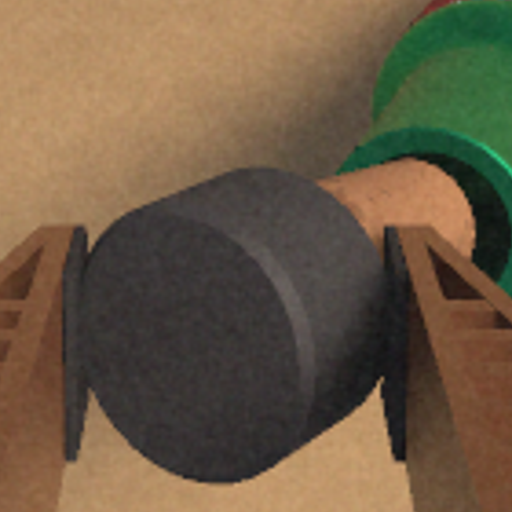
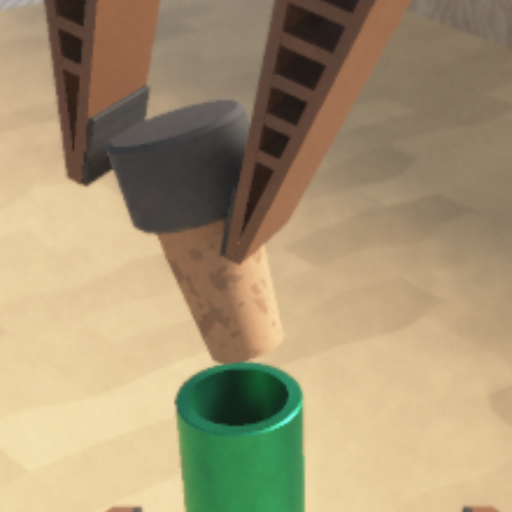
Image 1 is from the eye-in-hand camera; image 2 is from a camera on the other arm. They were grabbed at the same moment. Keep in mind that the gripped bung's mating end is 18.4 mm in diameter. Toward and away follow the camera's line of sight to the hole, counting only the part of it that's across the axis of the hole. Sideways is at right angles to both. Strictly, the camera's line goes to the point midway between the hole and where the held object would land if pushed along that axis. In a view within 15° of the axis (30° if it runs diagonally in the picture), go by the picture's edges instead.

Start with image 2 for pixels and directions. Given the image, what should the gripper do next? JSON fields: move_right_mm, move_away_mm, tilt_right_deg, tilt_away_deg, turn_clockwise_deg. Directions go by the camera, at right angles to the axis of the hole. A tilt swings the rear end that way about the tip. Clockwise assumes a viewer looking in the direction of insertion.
{"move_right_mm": -2.1, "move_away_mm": -3.4, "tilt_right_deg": 14, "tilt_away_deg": -10, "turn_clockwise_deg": 0}
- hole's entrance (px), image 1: [427, 233]
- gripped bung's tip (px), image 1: [414, 224]
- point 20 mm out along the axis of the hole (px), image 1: [396, 291]
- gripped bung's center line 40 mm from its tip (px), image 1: [213, 330]
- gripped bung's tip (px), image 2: [247, 345]
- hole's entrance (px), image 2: [239, 396]
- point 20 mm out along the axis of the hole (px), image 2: [234, 307]
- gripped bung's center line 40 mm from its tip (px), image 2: [182, 148]
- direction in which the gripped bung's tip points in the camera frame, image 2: [0.27, 0.88, 0.39]
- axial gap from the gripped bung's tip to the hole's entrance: 9.3 mm
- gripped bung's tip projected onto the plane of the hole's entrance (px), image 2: [249, 385]
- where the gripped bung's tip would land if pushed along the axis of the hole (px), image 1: [427, 199]
